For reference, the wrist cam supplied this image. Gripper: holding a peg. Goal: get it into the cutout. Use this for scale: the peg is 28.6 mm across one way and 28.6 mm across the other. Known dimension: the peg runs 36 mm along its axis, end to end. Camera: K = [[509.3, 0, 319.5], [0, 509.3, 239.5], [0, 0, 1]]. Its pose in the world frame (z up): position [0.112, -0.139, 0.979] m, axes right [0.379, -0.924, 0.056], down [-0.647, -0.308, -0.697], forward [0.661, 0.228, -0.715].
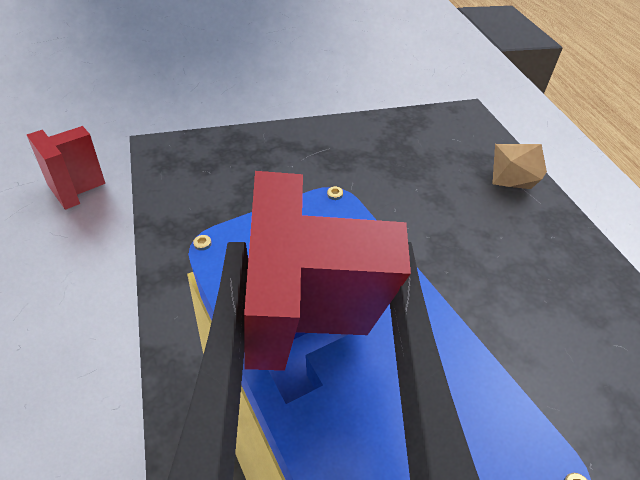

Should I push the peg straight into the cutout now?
Not yet. Swing the peg's back end 7° to the left and 15° away from the viewer, pivoting on its leading end. Twist it 27° anticlockwise, as seen from its back end. Shift the peg 0.9 mm to the right. Then push it straight in.
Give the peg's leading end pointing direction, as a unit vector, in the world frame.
[0.23, 0.18, -0.96]
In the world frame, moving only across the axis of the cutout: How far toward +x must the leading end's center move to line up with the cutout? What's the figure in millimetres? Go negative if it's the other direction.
+0.4
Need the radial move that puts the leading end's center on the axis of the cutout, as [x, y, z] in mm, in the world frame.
[0.4, -0.8, 0.1]
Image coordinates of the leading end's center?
(308, 311)
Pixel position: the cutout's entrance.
(312, 329)
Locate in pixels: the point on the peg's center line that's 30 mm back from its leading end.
(325, 258)
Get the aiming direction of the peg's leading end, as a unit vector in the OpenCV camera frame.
[-0.13, 0.46, 0.88]
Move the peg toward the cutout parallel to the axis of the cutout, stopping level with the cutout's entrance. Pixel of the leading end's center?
(309, 329)
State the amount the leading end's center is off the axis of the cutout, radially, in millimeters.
0.9 mm
